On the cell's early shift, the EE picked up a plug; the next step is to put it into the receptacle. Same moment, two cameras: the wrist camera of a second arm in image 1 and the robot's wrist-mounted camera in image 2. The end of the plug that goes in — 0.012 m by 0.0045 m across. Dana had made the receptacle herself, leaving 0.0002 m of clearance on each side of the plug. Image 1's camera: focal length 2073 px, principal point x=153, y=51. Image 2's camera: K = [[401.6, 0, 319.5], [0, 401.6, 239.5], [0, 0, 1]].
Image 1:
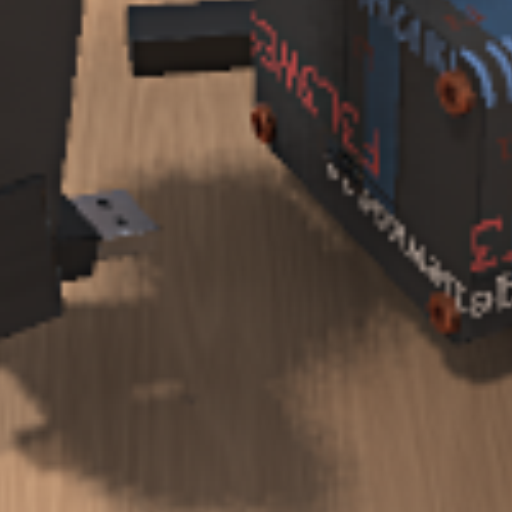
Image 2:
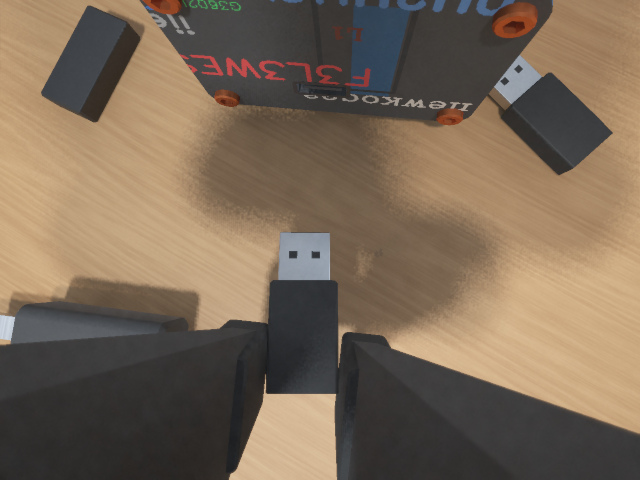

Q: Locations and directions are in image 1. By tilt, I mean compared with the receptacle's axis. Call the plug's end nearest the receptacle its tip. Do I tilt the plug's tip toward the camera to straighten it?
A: Yes.

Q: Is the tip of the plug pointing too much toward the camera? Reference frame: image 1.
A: No

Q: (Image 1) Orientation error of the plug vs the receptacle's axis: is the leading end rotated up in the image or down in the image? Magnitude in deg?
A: Down, 6°
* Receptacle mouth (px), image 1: x=342, y=160
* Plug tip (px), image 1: x=139, y=219
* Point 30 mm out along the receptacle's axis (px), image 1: x=178, y=208
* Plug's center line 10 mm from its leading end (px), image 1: x=86, y=228
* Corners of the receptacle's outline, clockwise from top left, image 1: x=324, y=130, x=361, y=166, x=360, y=191, x=324, y=154
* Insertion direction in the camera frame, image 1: [0.91, -0.24, 0.34]
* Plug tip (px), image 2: x=305, y=234
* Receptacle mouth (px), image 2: x=321, y=89
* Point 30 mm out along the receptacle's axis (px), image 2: x=308, y=207
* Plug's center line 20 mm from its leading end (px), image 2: x=303, y=318
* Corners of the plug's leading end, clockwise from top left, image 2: x=279, y=231, x=330, y=231, x=329, y=237, x=281, y=237
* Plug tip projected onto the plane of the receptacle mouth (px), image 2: x=321, y=89
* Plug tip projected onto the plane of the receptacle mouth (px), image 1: x=342, y=160

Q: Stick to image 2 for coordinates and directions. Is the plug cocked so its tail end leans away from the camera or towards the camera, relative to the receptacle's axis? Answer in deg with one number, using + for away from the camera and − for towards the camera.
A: -13
